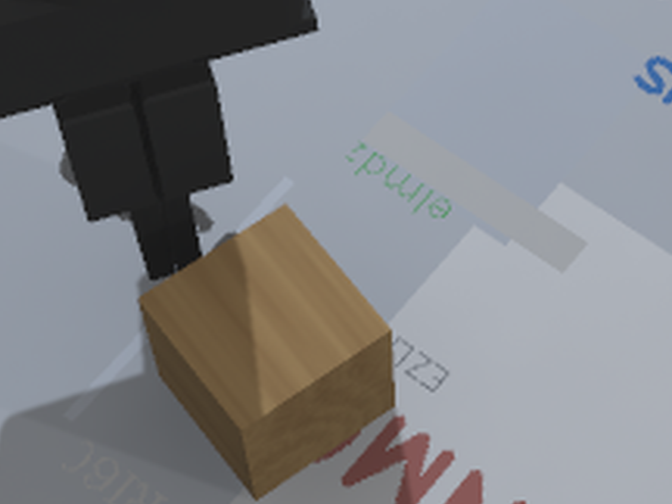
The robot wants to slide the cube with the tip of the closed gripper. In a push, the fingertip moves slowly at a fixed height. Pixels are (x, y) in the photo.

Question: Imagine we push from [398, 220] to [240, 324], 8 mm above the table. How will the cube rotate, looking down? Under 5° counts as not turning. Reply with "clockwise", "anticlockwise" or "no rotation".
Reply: anticlockwise
